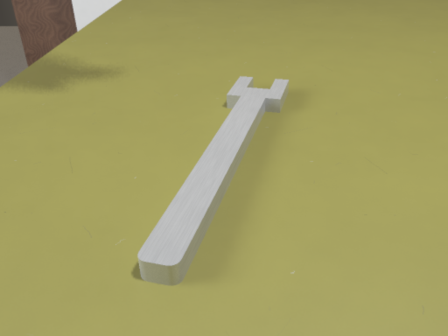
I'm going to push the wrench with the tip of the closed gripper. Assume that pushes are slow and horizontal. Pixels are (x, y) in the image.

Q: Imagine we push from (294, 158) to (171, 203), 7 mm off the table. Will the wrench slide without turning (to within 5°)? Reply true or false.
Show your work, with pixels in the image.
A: In the image, it goes mostly left.
The center of mass is at (233, 138).
The push's line passes below the center of mass.
Pushing left, below the center of mass, turns it clockwise.
Answer: false
